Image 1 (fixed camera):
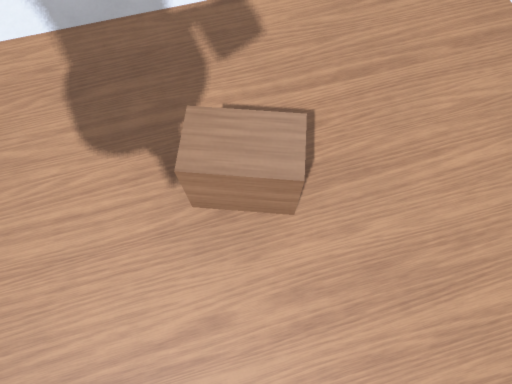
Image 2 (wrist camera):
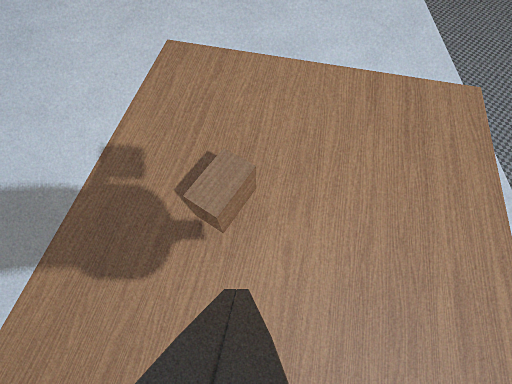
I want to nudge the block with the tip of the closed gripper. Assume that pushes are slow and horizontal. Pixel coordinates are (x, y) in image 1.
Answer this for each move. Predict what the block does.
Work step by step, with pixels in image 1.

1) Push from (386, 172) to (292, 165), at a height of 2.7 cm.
Center of mass: (244, 164)
The line of the push goes through the center of mass.
That leaves almost no lever to turn it.
Answer: It slides along with almost no turn.
